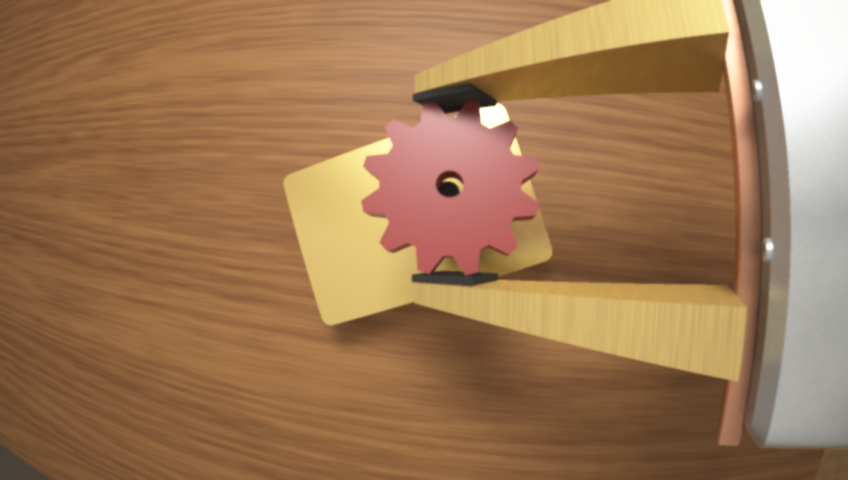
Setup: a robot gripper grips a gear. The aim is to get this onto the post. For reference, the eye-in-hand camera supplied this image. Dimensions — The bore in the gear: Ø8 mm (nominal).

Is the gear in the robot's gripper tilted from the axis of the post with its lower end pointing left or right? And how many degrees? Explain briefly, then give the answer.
Lower end at [451, 191]
10 mm back along its center line: [449, 184]
If it were straight, that would be at [449, 186]
The difference has a component of 0.1 px right
At about 3.47 px/mm, that's 0.1 / 3.47 = 0.0 mm
Its top leans asin(0.0 / 10) = 0° that way
So: 0°
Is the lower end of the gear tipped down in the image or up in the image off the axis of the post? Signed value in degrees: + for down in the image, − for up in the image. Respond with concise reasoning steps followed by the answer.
Lower end at [451, 191]
10 mm back along its center line: [449, 184]
If it were straight, that would be at [449, 186]
The difference has a component of 2.6 px up in the image
At about 3.44 px/mm, that's 2.6 / 3.44 = 0.8 mm
Its top leans asin(0.8 / 10) = 5° that way, so its lower end points down in the image
So: 5
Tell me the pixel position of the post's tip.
[447, 192]
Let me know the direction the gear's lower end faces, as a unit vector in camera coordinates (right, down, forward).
[0.11, 0.08, 0.99]
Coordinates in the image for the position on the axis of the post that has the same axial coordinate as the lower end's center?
[447, 191]
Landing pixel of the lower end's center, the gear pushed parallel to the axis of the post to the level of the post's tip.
[452, 192]
